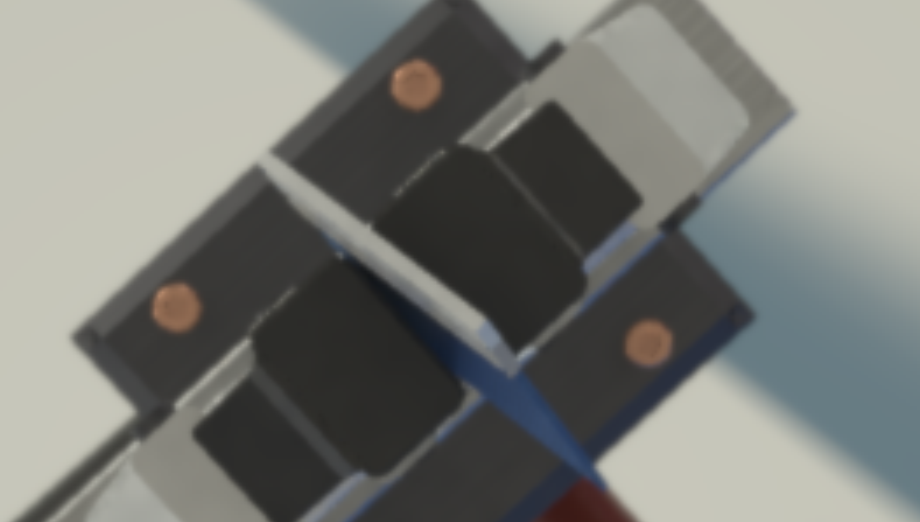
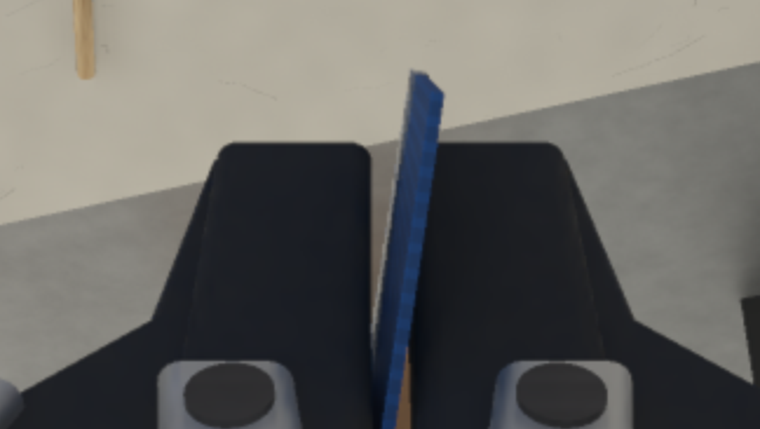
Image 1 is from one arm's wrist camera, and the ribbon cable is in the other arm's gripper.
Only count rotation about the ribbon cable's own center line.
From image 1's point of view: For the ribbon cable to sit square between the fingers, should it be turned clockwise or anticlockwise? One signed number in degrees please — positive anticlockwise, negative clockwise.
-8.3
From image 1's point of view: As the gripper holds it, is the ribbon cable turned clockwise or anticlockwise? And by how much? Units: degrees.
Anticlockwise, 8.3 degrees
